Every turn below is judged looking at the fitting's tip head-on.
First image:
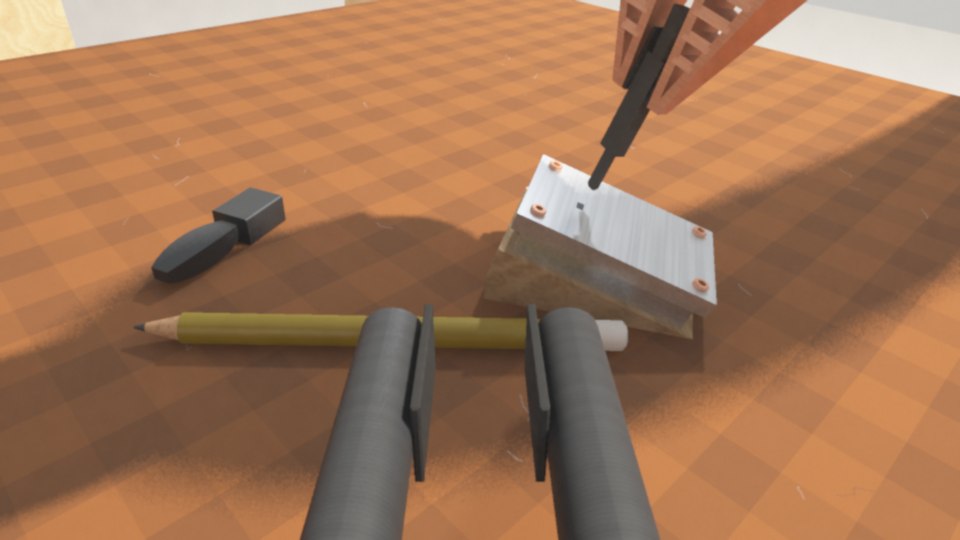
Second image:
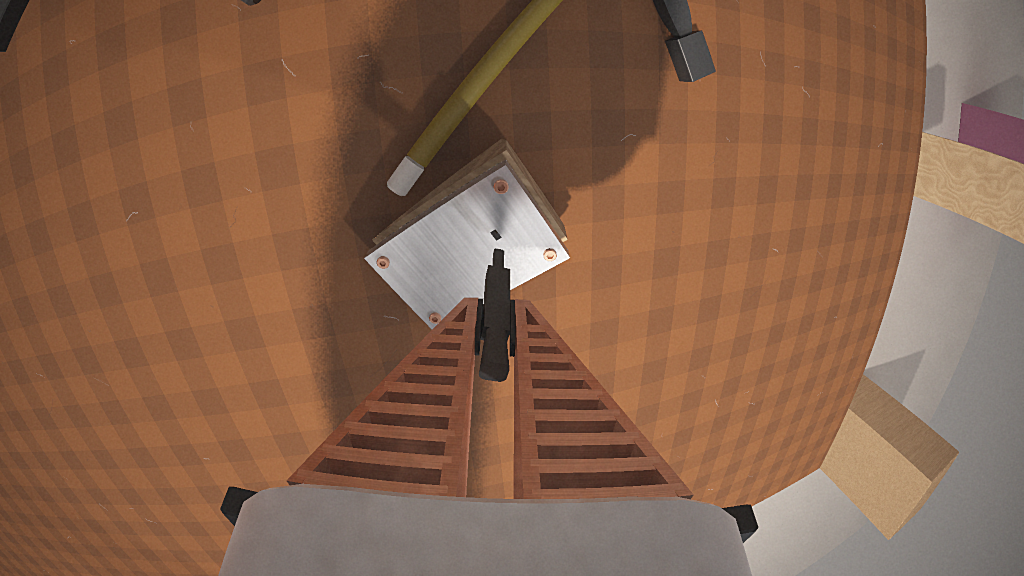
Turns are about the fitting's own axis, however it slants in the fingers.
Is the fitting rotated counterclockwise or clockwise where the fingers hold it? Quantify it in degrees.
10 degrees counterclockwise
